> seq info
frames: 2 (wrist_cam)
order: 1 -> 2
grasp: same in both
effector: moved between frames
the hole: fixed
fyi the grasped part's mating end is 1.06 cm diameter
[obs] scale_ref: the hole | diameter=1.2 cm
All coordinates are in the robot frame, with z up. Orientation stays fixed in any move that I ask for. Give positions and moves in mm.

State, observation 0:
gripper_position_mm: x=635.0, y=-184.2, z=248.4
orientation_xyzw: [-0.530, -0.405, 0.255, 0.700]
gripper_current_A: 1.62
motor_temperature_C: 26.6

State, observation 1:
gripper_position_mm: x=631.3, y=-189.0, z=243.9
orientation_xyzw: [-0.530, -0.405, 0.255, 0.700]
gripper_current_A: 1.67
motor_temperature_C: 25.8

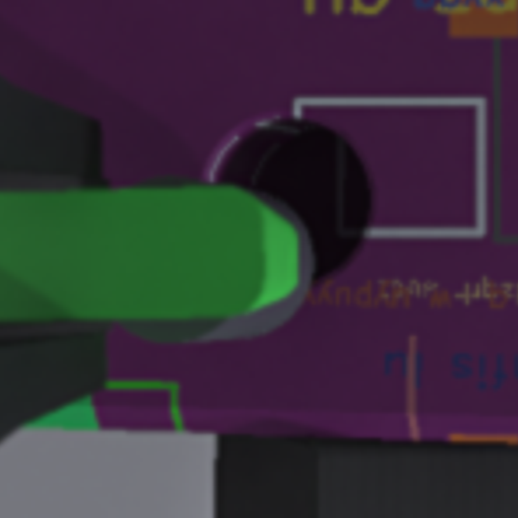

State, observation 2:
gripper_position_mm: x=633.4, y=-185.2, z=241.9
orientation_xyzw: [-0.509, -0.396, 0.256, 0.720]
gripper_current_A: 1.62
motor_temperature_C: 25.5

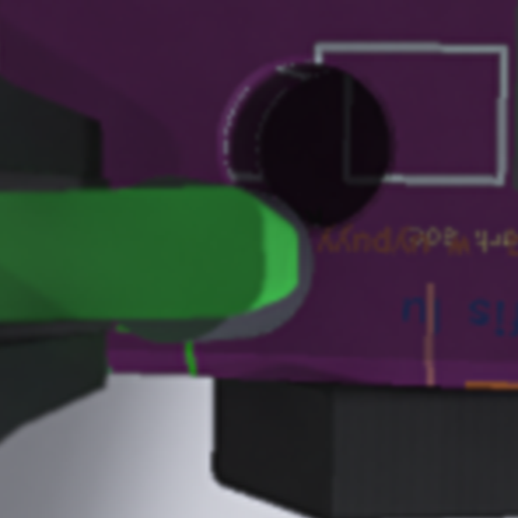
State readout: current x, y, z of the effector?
x=633.4, y=-185.2, z=241.9

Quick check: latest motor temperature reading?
25.5 C
